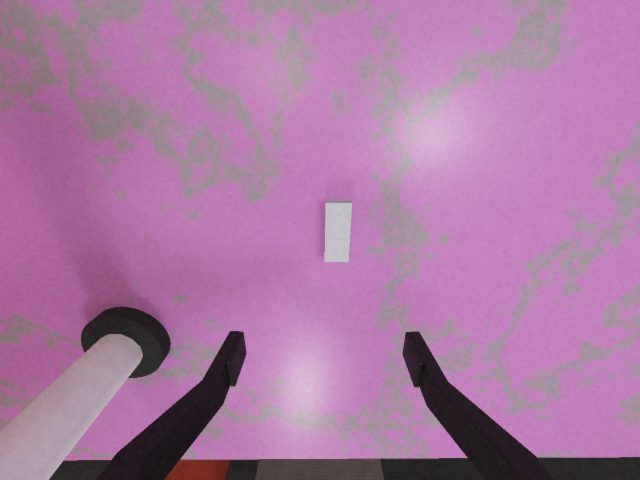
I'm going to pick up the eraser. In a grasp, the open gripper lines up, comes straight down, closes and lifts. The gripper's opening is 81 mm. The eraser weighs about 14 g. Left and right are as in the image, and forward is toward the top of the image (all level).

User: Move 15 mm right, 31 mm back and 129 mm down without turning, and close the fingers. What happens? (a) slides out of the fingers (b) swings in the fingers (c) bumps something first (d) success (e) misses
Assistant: e

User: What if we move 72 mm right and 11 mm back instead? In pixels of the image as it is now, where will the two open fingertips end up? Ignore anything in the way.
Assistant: (384, 360) and (539, 360)

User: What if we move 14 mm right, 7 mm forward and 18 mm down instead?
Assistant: (278, 308) and (421, 309)

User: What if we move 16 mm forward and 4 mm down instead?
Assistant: (244, 311) and (405, 312)

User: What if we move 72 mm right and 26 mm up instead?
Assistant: (398, 389) and (594, 390)

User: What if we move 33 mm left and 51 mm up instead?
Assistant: (105, 453) and (347, 456)

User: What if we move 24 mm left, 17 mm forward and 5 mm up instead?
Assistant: (187, 320) and (359, 321)

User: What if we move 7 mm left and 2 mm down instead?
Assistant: (232, 339) and (388, 340)

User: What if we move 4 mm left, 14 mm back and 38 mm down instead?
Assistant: (257, 316) and (378, 316)
